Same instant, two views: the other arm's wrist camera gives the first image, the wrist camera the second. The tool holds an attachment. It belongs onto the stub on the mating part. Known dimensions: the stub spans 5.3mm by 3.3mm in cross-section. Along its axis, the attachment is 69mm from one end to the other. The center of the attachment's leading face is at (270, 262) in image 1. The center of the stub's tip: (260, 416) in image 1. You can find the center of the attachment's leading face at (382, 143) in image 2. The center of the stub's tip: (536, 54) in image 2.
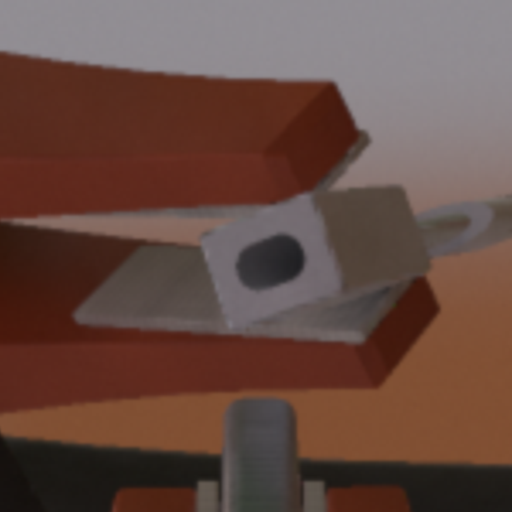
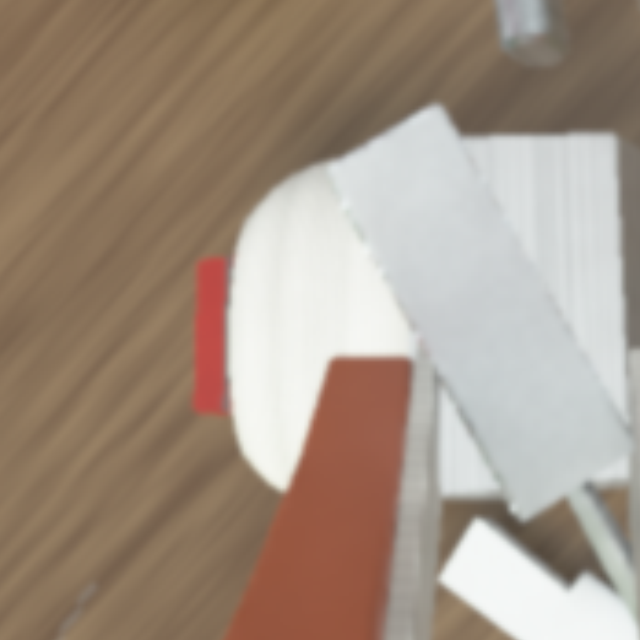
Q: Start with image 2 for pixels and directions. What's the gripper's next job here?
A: Tilt the attachment's rear end 24 degrees left and 14 degrees towards the camera, pivoting on its leading end. Roll it 23 degrees counterclockwise, as seen from its rear end. Shift the attachment 10 mm right and 5 mm towards the camera. Then slide it straight on.
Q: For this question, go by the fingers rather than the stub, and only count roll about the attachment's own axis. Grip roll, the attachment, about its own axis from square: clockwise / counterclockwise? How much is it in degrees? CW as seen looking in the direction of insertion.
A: Clockwise, 5 degrees
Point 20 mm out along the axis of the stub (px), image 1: (258, 307)
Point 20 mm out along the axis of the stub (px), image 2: (582, 403)
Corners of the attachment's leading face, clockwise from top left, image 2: (324, 168), (439, 100), (434, 119), (327, 182)
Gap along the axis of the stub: 3 mm
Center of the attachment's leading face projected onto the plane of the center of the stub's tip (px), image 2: (378, 102)
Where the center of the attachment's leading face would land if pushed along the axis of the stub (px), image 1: (270, 275)
